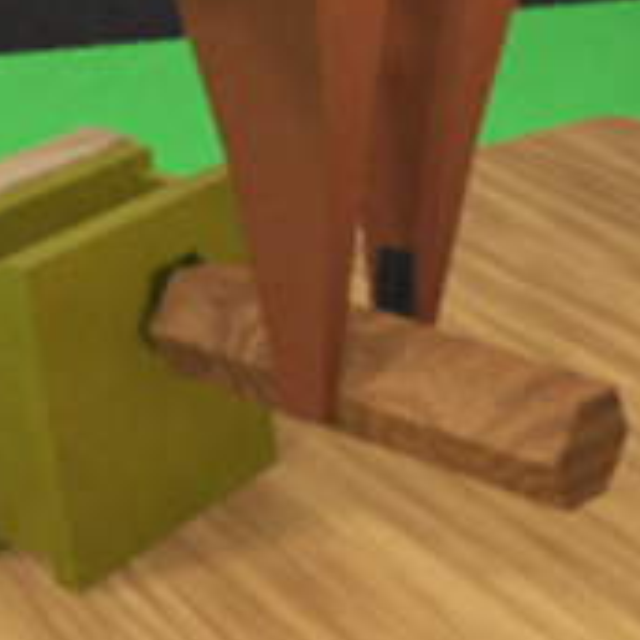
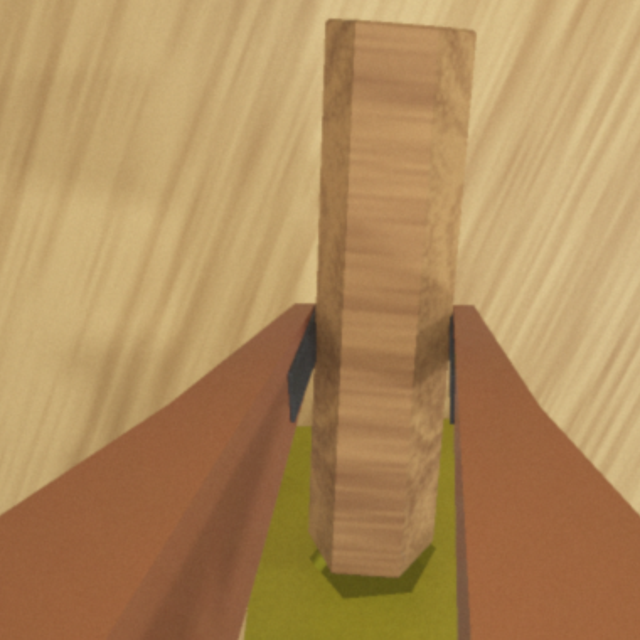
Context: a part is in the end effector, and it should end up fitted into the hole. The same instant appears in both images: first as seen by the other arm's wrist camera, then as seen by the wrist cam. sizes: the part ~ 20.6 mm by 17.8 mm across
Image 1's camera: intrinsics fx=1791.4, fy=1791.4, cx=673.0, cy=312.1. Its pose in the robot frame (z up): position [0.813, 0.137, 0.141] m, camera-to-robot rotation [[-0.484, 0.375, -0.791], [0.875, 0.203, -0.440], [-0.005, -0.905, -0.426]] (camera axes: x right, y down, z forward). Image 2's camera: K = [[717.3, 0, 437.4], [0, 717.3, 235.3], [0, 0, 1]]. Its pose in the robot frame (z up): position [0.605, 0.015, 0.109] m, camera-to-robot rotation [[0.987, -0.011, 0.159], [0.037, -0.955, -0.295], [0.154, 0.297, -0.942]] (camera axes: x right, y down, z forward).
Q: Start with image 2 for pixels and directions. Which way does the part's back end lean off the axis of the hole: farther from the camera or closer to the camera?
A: Farther
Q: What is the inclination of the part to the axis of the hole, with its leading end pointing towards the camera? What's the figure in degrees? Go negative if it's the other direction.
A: 2
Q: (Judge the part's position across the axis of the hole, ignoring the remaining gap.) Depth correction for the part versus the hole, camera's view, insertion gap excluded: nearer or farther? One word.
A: nearer
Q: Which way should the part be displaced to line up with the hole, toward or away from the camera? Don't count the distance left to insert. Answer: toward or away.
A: toward
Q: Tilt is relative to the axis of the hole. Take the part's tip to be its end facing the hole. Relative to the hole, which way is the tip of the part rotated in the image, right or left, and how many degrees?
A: Left, 2 degrees
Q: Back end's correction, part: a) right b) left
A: b
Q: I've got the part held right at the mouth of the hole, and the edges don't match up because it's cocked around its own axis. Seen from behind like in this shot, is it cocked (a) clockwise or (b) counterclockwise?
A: a
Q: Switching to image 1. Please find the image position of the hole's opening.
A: [180, 309]
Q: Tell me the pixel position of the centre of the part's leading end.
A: [192, 315]
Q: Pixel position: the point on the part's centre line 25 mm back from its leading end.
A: [304, 352]
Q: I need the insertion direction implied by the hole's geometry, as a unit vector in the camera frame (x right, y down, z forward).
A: [-0.87, -0.20, 0.44]
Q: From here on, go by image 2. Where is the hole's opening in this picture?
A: [373, 553]
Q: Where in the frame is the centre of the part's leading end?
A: [370, 538]
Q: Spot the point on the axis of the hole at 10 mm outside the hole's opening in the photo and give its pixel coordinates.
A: [374, 502]
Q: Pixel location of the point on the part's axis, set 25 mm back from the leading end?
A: [378, 402]
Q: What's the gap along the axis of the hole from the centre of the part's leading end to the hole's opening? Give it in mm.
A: 2.3 mm
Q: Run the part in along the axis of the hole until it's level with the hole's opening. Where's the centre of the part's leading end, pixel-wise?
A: [370, 549]
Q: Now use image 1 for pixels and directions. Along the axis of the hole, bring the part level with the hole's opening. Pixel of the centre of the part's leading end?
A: [182, 313]
